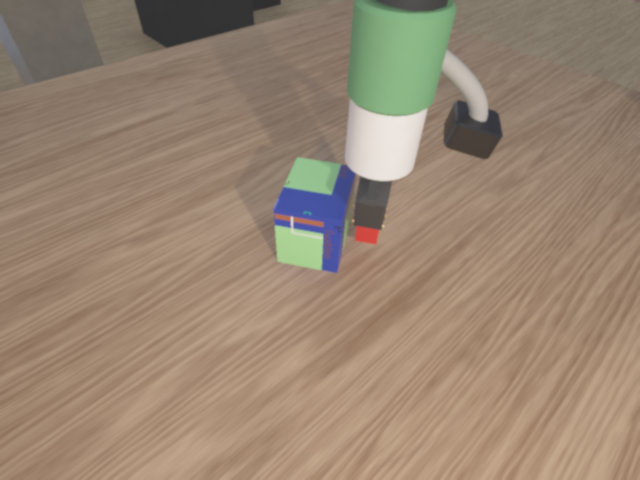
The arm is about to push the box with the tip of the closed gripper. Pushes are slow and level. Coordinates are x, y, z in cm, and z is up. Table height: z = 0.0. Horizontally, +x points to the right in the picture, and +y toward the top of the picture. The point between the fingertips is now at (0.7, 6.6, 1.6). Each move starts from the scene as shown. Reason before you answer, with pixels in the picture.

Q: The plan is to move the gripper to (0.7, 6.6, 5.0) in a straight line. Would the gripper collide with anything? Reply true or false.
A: Path of the gripper's tip: (366, 238) to (370, 215)
Height above the table: 1.6 cm to 5.0 cm
Nothing is in the way.
Answer: false

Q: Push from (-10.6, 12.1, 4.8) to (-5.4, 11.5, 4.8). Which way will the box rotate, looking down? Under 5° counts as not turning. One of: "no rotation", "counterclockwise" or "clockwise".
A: Center of mass: (317, 214)
Path: (264, 181) to (310, 185)
Looking along the push, its line passes 3.5 cm left of the center of mass.
Pushing on the left turns it clockwise.
Answer: clockwise

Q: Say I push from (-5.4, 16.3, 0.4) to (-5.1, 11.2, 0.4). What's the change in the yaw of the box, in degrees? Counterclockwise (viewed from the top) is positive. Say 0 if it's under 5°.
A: Center of mass: (317, 214)
Path: (311, 188) to (313, 216)
Looking along the push, its line passes 0.1 cm right of the center of mass.
That leaves almost no lever to turn it.
Answer: 0

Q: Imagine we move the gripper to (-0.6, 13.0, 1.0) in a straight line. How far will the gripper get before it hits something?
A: Path of the gripper's tip: (366, 238) to (350, 203)
Height above the table: 1.6 cm to 1.0 cm
After 1.9 cm, a finger hits the box at (348, 207).
Answer: About 1.9 cm

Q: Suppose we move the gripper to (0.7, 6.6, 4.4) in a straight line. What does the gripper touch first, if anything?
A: Path of the gripper's tip: (366, 238) to (369, 219)
Height above the table: 1.6 cm to 4.4 cm
Nothing is in the way.
Answer: Nothing
